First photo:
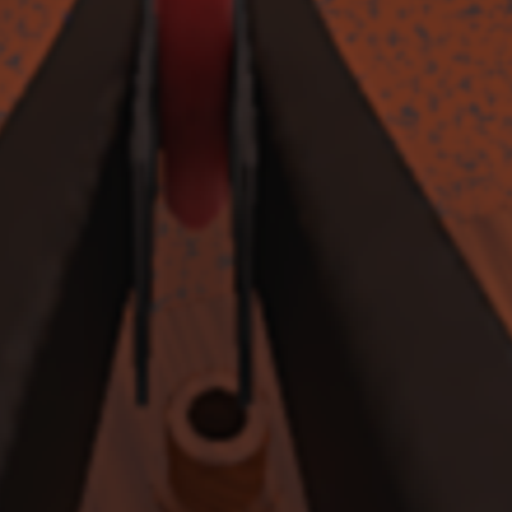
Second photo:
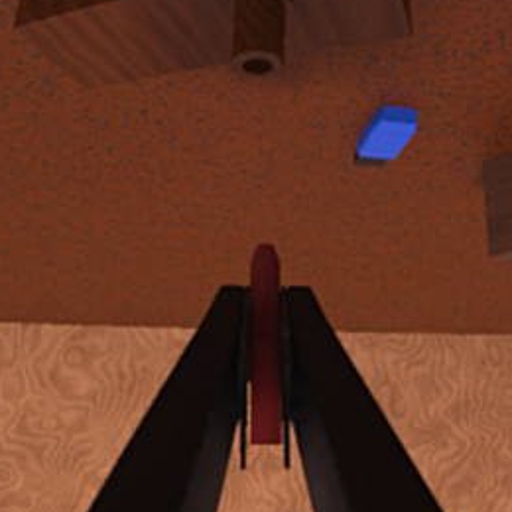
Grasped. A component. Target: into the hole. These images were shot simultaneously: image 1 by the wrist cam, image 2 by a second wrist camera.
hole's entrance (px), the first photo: [217, 414]
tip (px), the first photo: [195, 214]
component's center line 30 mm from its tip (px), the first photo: [193, 15]
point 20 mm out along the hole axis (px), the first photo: [220, 333]
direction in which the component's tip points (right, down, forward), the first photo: [-0.06, 0.64, 0.77]
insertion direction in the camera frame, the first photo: [-0.07, 0.63, 0.77]
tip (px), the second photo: [265, 245]
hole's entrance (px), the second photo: [257, 66]
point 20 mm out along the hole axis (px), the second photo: [255, 144]
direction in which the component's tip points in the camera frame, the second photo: [-0.02, -0.98, 0.21]
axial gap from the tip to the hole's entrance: 43.3 mm
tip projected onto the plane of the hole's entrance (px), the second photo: [269, 67]
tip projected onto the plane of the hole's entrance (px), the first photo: [195, 412]
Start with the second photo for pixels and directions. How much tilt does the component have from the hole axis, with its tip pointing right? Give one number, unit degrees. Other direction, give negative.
-1
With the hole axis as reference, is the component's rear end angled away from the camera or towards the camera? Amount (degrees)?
away, 1 degree
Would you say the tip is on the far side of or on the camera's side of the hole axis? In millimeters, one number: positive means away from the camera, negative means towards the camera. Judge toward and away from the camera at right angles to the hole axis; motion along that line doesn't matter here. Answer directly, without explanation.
+0.3
